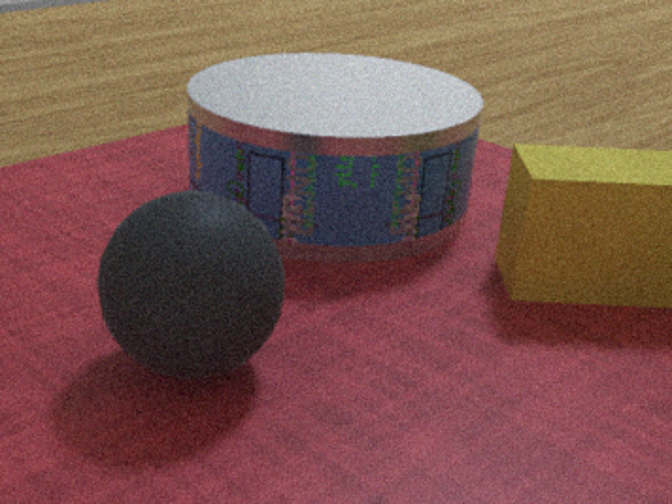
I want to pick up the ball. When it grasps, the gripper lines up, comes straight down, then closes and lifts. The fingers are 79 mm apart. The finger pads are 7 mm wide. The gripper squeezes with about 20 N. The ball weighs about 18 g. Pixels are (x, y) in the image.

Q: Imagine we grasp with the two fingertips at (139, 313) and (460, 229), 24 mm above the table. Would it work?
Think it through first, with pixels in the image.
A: Way in: clear.
The fingers overlap it by 11 mm from their tips.
They only catch its edge, so the first finger pushes it aside.
Answer: No.
